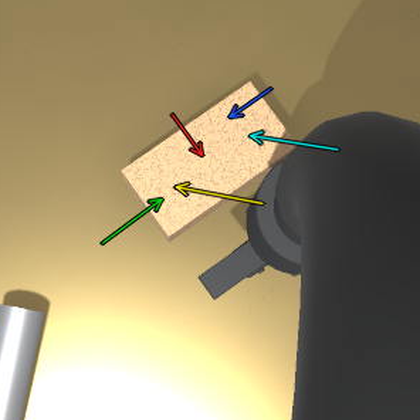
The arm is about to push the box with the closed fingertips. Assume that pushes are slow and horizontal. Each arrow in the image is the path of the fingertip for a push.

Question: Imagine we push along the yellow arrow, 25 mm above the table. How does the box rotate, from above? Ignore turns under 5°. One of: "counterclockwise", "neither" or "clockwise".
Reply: clockwise
